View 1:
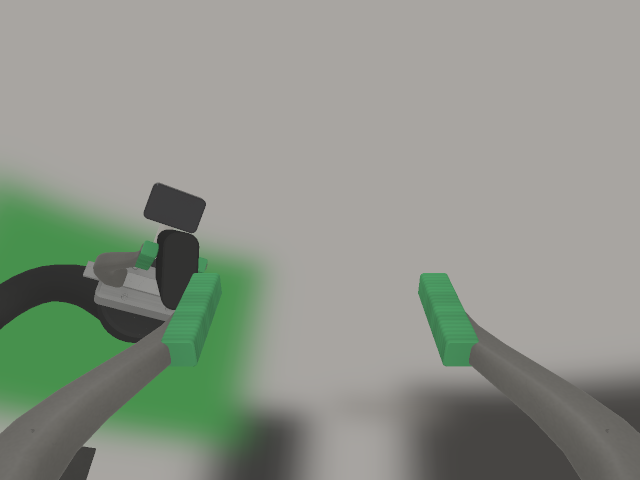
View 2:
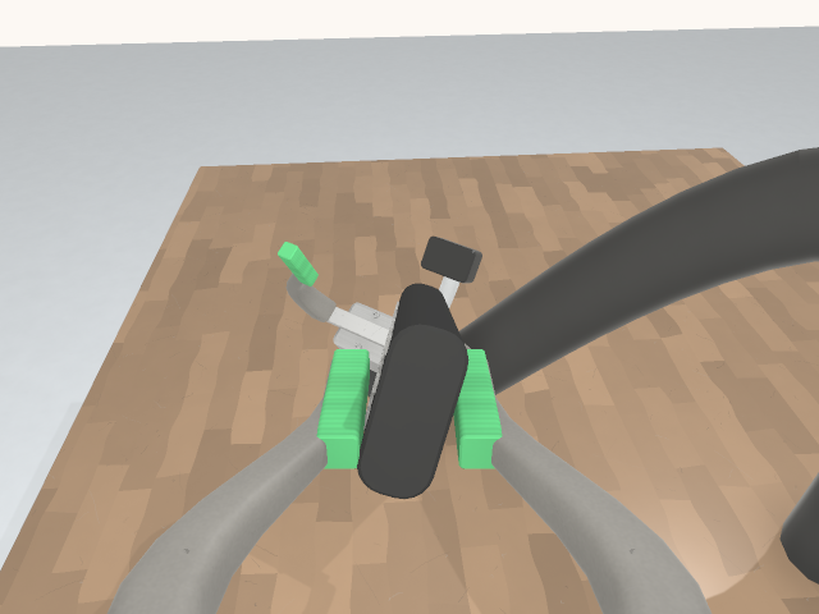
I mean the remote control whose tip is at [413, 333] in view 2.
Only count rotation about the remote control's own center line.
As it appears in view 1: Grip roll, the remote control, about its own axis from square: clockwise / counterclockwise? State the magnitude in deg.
16° counterclockwise
